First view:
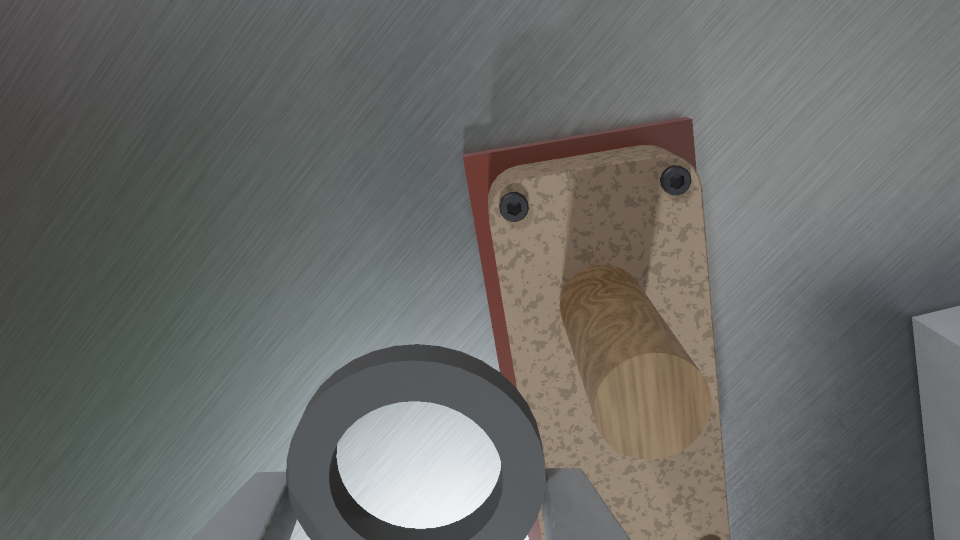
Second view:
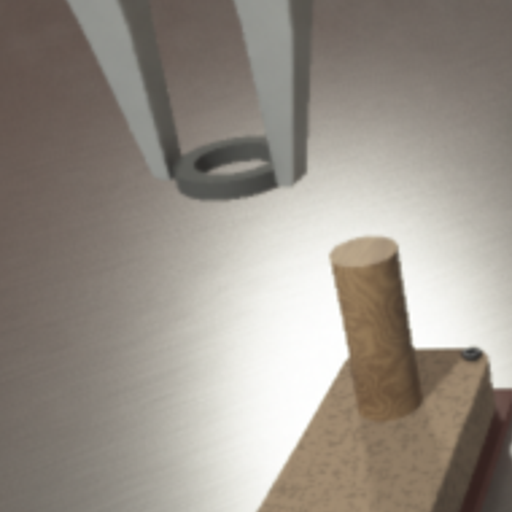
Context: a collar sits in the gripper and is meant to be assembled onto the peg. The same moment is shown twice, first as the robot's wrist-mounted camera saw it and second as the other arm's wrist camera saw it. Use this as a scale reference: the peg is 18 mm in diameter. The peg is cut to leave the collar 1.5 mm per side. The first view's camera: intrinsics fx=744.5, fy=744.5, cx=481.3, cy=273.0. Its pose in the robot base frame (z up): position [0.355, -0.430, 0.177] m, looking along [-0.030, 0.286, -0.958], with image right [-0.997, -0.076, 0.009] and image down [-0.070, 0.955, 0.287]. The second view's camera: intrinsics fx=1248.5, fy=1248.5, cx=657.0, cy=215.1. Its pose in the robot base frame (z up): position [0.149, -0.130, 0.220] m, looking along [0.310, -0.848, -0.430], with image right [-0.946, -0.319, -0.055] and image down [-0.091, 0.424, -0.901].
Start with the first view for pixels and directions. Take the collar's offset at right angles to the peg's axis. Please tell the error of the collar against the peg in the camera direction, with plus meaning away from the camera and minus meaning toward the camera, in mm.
-9 mm
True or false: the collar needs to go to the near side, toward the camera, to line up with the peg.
False
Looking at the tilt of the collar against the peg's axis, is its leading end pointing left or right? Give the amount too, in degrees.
0.0°
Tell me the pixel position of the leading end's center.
[419, 457]
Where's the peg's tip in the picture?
[652, 407]
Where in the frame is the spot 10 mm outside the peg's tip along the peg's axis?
[668, 440]
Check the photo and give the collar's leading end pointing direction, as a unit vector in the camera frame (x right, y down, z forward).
[-0.01, -0.29, 0.96]
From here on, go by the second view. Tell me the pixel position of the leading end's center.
[239, 176]
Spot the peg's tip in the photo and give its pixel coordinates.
[363, 250]
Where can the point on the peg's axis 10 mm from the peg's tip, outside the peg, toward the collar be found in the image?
[357, 216]
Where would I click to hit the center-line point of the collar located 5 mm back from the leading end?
[235, 159]
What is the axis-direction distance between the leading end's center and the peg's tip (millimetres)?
18
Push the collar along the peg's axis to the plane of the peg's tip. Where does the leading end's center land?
[252, 238]
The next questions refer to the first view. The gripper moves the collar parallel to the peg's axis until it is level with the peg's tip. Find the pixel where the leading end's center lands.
[428, 393]
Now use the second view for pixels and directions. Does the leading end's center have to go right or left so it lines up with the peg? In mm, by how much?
27 mm right
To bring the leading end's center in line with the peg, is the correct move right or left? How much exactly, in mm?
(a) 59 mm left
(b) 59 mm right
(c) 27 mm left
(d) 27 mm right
d
